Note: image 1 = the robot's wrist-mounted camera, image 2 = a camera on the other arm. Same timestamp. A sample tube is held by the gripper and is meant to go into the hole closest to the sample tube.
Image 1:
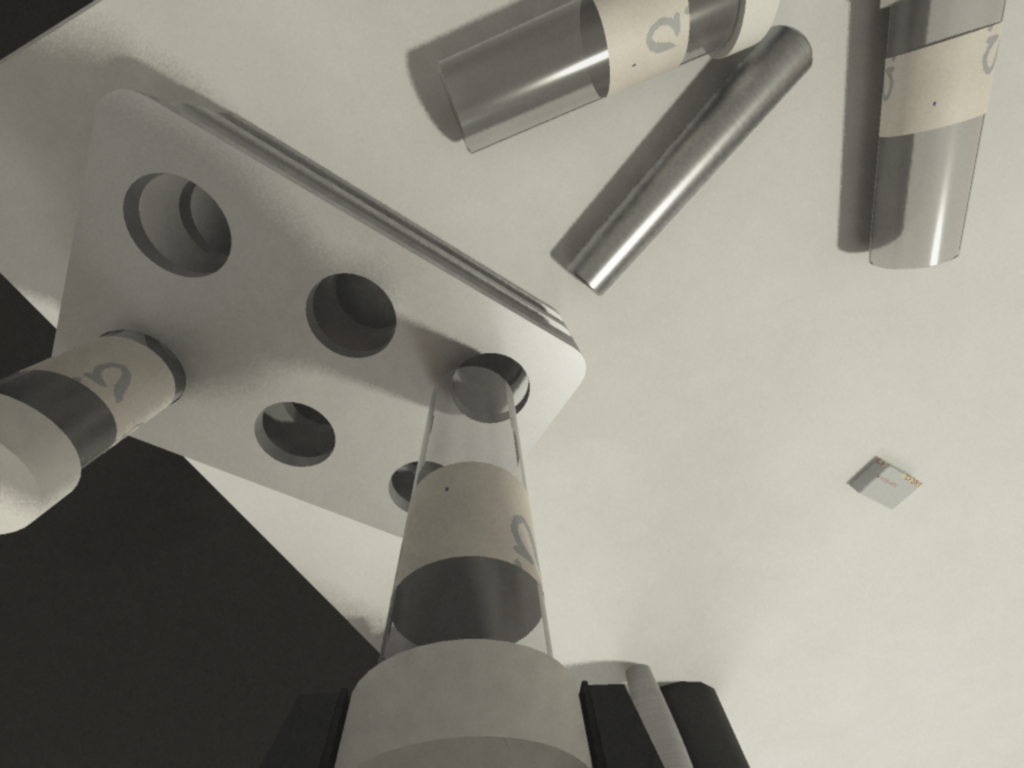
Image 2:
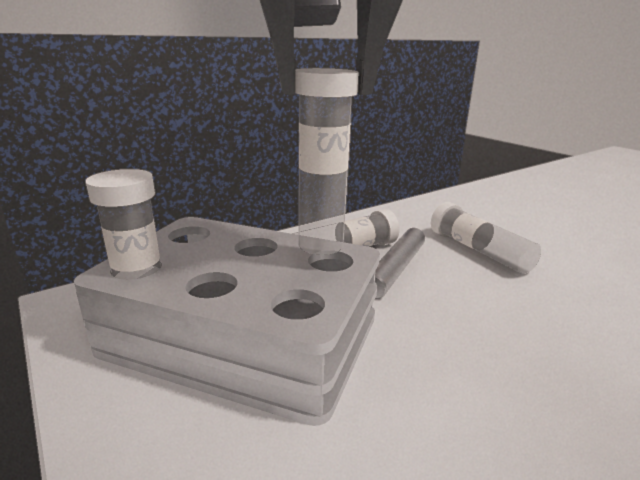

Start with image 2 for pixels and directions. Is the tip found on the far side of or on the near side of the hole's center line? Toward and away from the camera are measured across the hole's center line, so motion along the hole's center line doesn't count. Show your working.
Image 2: tip at [320, 245], hole at [330, 260]
Image 1: tip at [472, 402], hole at [490, 389]
Let g be the gap along the axis, d the offset away from image 2's camera, and s the offset to the right in image 2
s ≈ -6.4 mm
In image 2 it looks 9.1 mm out along the axis: 0.89 g + 0.46 d + 0.01 s = 9.1
In image 1 it looks 4.1 mm out along the axis: 0.46 g - 0.86 d + 0.21 s = 4.1
Solving: g = 10.6 mm, d = -0.6 mm
=> Near side
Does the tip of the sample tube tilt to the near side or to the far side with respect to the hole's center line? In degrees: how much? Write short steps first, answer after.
Tip at [320, 245]
50 mm back along its center line: [323, 167]
If it were straight, that would be at [322, 167]
The difference has a component of 0.4 px to the near side
At about 0.47 px/mm, that's 0.4 / 0.47 = 0.9 mm
Its tail end leans asin(0.9 / 50) = 1° that way, so its tip points to the far side
=> Far side, 1°
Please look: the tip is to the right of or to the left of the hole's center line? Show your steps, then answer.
Tip at [320, 245], hole at [330, 260]
Gap along the axis ≈ 10.6 mm
Pushed straight in, it lands at [320, 260]
Its miss has a component of 10.0 px left
Scale that way ≈ 1.57 px/mm
Offset = 10.0 / 1.57 = 6.4 mm
=> Left
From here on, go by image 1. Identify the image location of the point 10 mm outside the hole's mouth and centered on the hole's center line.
[491, 402]
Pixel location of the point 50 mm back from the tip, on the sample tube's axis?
[470, 507]
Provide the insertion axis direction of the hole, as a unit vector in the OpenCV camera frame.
[-0.06, -0.45, 0.89]
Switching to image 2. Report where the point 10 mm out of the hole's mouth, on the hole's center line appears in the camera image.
[331, 246]
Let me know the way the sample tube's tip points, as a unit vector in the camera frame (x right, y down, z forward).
[-0.03, 0.90, 0.44]
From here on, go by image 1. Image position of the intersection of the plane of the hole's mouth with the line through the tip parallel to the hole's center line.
[473, 388]
